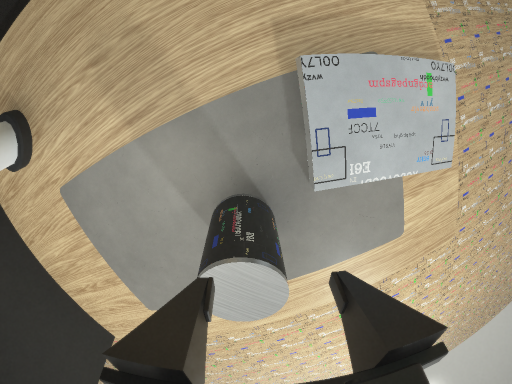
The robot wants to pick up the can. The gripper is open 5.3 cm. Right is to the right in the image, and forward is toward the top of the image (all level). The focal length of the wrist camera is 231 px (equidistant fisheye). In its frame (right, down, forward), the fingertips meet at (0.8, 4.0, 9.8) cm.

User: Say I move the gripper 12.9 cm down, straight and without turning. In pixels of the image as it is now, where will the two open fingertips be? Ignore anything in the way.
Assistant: (230, 178) and (287, 177)

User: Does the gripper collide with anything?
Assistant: No
